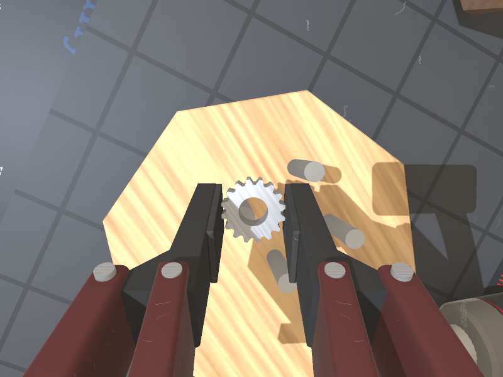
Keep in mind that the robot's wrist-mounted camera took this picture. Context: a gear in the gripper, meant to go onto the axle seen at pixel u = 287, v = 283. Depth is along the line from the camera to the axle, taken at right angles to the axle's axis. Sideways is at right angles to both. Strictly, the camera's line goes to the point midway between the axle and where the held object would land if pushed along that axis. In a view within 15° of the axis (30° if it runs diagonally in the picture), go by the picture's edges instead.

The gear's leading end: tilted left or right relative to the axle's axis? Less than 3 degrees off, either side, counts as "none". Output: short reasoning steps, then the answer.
Leading end at (253, 206)
10 mm back along its center line: (253, 212)
If it were straight, that would be at (256, 211)
The difference has a component of 3.1 px left
At about 2.92 px/mm, that's 3.1 / 2.92 = 1.1 mm
Its rear end leans asin(1.1 / 10) = 6° that way, so its leading end points right
So: right
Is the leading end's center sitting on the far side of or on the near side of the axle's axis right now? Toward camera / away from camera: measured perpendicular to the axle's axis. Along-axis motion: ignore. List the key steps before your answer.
Leading end at (253, 206), axle at (287, 283)
Gap along the axis ≈ 6.0 mm
Pushed straight on, it lands at (251, 203)
Its miss has a component of 87.0 px to the near side
Scale that way ≈ 2.4 px/mm
Offset = 87.0 / 2.4 = 36.2 mm
So: near side
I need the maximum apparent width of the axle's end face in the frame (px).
20 px
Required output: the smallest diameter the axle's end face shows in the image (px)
19 px
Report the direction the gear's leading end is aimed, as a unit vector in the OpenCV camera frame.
[0.00, -0.15, 0.99]
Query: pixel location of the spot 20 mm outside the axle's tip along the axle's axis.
(299, 306)
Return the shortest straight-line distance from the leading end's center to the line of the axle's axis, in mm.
36.3 mm
